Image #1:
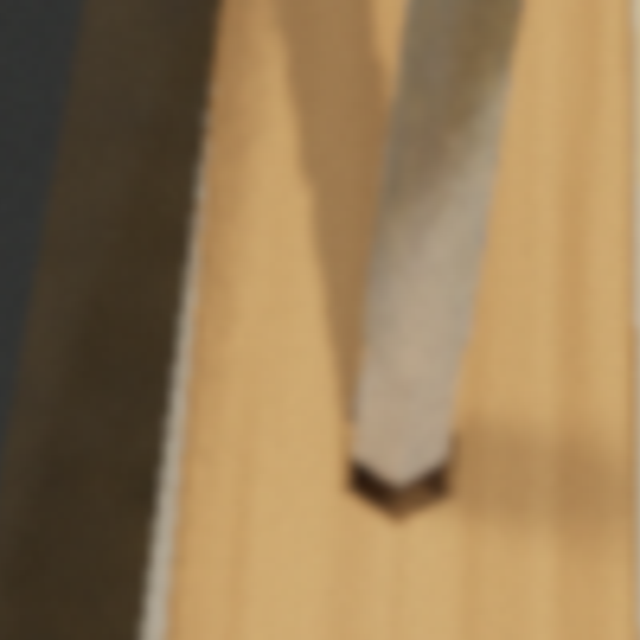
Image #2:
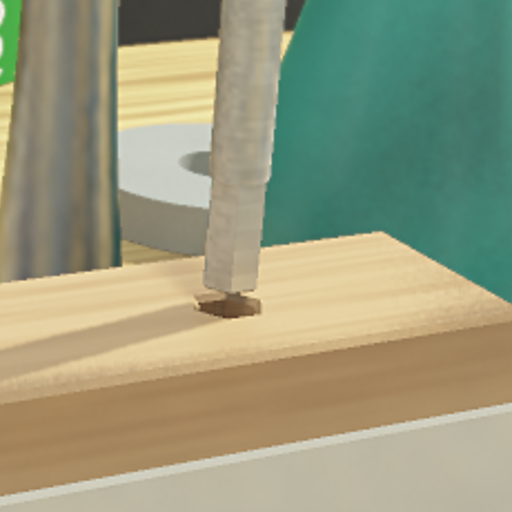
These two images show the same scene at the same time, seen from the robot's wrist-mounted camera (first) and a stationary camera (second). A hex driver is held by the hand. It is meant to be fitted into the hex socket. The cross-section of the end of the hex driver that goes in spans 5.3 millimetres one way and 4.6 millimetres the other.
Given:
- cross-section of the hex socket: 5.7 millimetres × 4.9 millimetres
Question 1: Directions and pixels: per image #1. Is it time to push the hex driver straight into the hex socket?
Yes. It's lined up and straight, so guide it straight in.
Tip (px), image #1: (399, 436)
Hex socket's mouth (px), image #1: (399, 456)
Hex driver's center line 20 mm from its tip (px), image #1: (433, 208)
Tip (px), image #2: (229, 285)
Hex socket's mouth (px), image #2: (227, 304)
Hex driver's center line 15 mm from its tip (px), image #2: (243, 119)
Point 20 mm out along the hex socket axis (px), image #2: (246, 82)
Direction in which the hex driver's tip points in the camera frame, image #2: [-0.06, 0.90, 0.44]
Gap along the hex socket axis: 1.9 mm
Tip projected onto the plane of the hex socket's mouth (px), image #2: (228, 305)
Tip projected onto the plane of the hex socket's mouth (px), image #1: (396, 456)
